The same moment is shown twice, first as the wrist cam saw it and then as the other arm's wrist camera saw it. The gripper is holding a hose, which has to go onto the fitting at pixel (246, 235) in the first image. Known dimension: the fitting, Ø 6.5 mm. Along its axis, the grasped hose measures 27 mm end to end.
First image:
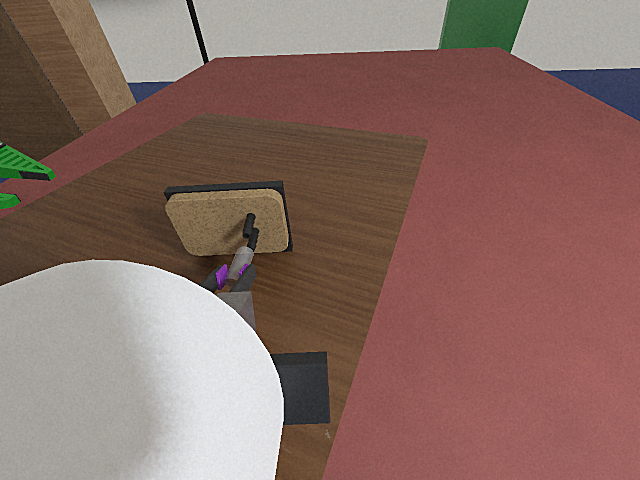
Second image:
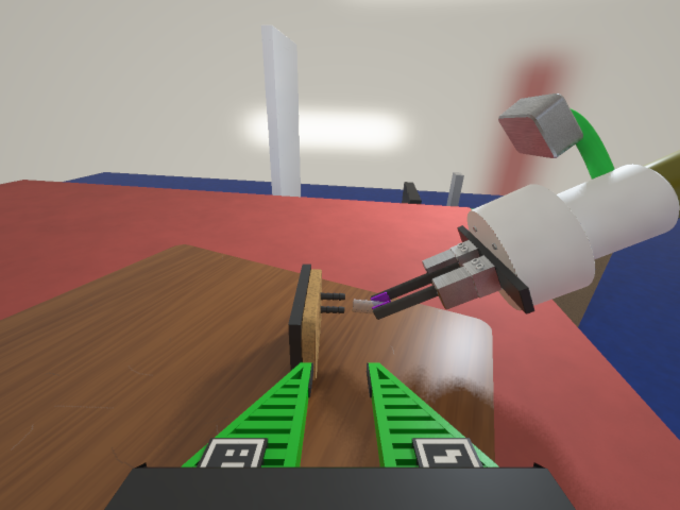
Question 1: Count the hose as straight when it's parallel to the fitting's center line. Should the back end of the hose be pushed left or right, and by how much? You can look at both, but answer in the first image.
Right, 6°
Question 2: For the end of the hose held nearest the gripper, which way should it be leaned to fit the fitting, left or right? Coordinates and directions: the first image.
right
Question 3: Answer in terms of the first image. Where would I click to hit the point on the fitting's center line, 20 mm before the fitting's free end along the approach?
(240, 257)
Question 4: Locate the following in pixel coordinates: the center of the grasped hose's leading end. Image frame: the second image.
(352, 305)
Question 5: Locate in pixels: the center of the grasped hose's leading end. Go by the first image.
(245, 251)
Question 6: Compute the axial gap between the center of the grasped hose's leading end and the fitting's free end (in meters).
0.0069 m
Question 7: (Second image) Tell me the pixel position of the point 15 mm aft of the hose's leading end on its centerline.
(370, 307)
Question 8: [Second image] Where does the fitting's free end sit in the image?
(345, 296)
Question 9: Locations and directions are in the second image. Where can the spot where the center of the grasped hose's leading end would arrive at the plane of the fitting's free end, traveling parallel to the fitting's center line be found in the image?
(344, 305)
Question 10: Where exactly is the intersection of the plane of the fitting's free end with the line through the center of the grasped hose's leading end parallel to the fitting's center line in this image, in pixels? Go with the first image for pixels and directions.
(247, 244)
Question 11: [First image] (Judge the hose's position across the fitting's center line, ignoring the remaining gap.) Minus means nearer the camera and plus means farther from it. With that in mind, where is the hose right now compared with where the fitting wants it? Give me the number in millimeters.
+7.7 mm
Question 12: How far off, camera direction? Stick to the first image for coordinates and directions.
7.7 mm too far from the camera.
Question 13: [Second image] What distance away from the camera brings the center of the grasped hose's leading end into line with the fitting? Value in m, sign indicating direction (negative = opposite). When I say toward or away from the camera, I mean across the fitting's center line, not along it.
-0.0038
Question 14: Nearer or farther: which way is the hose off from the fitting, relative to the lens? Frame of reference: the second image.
Farther
